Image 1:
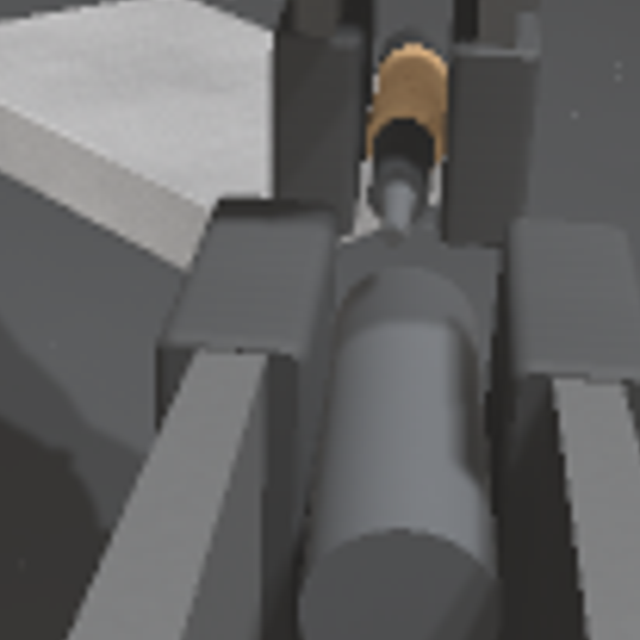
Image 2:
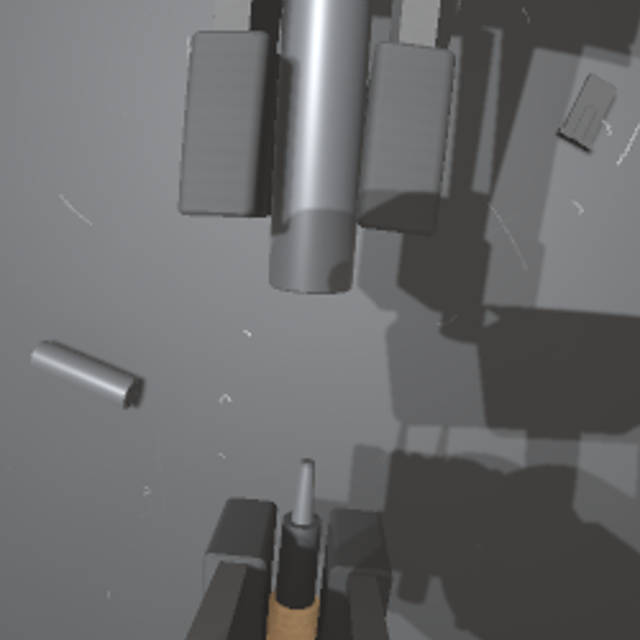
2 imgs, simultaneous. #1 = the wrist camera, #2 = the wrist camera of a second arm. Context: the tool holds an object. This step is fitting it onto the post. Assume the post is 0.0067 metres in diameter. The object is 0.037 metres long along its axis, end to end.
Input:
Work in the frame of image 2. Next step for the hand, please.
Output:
Tilt the object's rear end 3° further from the camera, pivoting on its leading end. Shift the object 1.9 mm to the right and 3.5 mm further from the camera. Then push it straight on.
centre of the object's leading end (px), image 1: [404, 331]
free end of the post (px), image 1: [393, 237]
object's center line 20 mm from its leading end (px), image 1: [402, 461]
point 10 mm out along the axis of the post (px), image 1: [387, 283]
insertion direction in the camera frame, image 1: [0.01, -0.38, 0.92]
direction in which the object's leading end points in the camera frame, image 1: [-0.03, -0.33, 0.94]
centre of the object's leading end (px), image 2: [310, 286]
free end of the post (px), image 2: [308, 460]
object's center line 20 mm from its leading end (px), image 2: [319, 131]
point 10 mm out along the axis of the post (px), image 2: [314, 395]
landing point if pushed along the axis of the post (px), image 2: [293, 469]
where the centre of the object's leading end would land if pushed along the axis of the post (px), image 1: [416, 203]
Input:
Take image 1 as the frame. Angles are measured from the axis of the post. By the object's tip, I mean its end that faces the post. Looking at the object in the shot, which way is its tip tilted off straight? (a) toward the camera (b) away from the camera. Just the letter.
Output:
b
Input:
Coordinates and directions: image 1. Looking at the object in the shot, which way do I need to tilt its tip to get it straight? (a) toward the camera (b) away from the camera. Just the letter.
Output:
a
